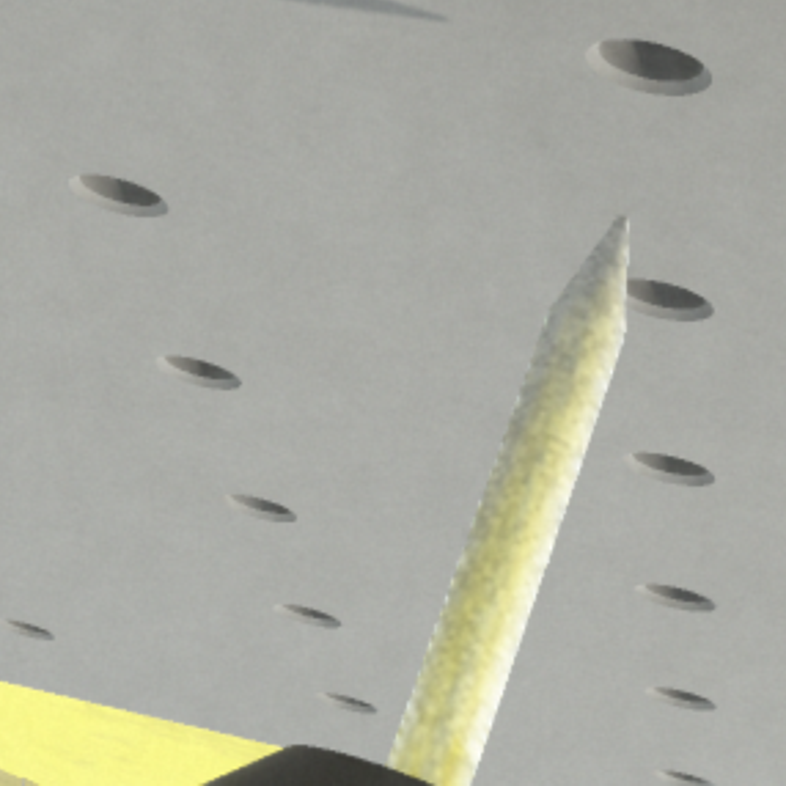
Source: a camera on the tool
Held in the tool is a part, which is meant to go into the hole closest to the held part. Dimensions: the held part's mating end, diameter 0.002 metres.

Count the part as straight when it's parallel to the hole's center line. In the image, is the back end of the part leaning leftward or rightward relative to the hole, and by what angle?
Leftward, 7°
